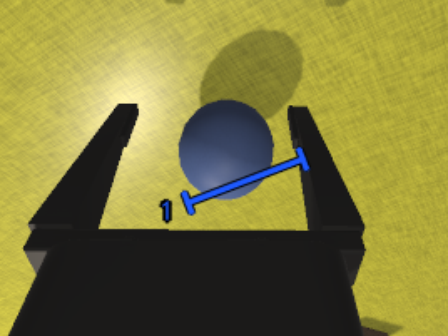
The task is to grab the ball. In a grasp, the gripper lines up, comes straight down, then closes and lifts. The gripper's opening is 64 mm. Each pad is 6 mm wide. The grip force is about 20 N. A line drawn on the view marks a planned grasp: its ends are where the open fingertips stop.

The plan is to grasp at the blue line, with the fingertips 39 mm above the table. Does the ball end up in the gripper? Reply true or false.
false
